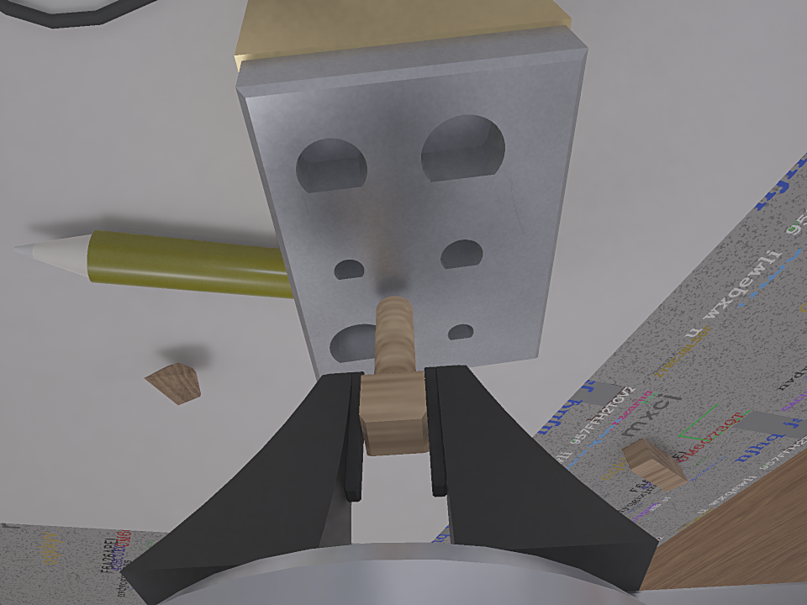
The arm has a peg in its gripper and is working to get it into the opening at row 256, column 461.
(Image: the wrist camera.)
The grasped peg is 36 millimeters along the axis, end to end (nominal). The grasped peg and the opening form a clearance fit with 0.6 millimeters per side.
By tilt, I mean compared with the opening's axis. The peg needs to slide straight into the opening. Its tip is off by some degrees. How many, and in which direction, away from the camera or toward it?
6 degrees, away from the camera.

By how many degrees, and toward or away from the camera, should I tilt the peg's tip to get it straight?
6 degrees, toward the camera.

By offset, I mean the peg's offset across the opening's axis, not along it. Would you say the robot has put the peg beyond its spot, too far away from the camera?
Yes

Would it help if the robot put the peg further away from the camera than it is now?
No

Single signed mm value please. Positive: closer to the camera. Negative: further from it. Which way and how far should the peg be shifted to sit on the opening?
7.8

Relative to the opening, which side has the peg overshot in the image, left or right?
Left

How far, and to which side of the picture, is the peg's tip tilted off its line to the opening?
5° to the right

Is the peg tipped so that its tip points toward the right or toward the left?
Its tip points toward the right.
